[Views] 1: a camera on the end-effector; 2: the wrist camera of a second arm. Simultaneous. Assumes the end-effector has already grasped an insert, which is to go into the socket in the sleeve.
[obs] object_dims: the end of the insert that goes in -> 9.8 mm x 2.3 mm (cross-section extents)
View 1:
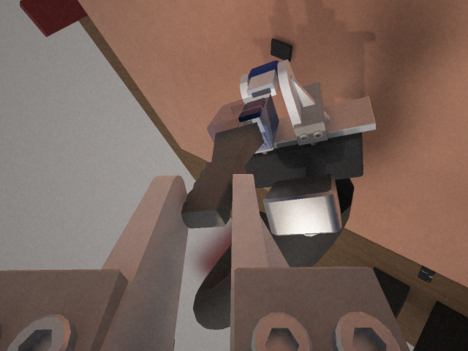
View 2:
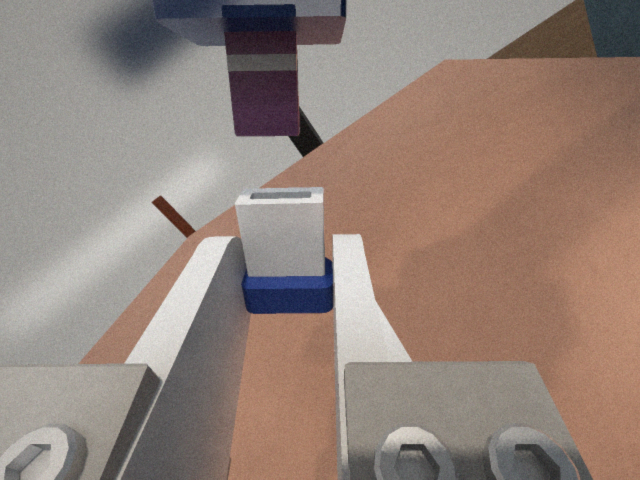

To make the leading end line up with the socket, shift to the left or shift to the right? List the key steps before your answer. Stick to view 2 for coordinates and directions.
Leading end at [267, 135], socket at [281, 195]
Gap along the axis ≈ 9.6 mm
Pushed straight in, it lands at [274, 193]
Its miss has a component of 6.4 px to the left
Scale that way ≈ 5.94 px/mm
Offset = 6.4 / 5.94 = 1.1 mm
Answer: Right

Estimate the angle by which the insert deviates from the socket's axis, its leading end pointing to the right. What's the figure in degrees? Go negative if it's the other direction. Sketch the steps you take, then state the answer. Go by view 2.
Leading end at [267, 135]
10 mm back along its center line: [262, 62]
If it were straight, that would be at [259, 61]
The difference has a component of 3.1 px to the right
At about 7.18 px/mm, that's 3.1 / 7.18 = 0.4 mm
Its back end leans asin(0.4 / 10) = 2° that way, so its leading end points to the left
Answer: -2

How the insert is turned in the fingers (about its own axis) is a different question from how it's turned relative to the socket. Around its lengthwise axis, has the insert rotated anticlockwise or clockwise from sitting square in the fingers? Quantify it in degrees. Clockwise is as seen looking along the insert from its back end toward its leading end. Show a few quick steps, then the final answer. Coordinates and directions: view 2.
Across its leading end, its midline runs from [237, 136] to [298, 135]
Square in the fingers, that would run from [242, 135] to [294, 136]
So it's rolled about 22° anticlockwise
Answer: 22° anticlockwise

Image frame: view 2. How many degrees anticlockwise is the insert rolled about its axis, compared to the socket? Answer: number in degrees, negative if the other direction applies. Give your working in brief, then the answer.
Across its leading end, its midline runs from [237, 136] to [298, 135]
Matched to the socket, that would run from [238, 136] to [298, 135]
So it's rolled about 0°
Answer: 0

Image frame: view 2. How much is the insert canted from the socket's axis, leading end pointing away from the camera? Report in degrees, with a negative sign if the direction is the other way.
-9

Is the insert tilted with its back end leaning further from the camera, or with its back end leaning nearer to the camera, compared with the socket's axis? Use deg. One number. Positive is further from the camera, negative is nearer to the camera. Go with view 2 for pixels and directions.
9

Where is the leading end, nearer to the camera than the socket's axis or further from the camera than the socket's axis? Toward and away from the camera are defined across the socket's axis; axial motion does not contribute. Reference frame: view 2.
Further

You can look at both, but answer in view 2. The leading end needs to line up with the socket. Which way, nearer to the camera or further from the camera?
Nearer

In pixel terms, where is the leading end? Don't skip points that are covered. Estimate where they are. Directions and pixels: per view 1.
[255, 102]

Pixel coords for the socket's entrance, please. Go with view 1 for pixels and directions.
[261, 92]

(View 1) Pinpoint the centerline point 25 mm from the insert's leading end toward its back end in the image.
[244, 126]

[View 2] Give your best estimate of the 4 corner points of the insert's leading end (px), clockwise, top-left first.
[236, 136], [239, 135], [298, 135], [297, 136]

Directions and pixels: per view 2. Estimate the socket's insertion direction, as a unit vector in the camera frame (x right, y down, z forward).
[0.03, 0.86, 0.52]

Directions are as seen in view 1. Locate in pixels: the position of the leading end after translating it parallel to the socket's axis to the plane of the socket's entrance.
[258, 92]
